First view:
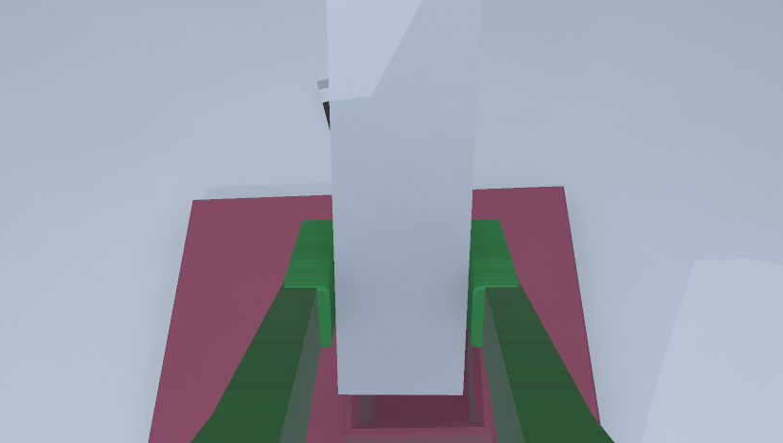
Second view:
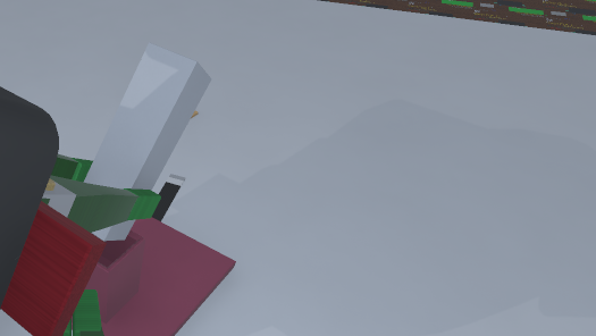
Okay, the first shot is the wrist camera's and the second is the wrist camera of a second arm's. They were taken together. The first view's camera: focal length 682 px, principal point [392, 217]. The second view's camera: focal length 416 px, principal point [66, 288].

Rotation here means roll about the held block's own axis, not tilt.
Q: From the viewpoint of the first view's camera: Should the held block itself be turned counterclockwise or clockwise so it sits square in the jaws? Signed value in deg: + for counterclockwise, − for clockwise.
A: 0
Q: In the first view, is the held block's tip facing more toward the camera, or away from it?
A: Away
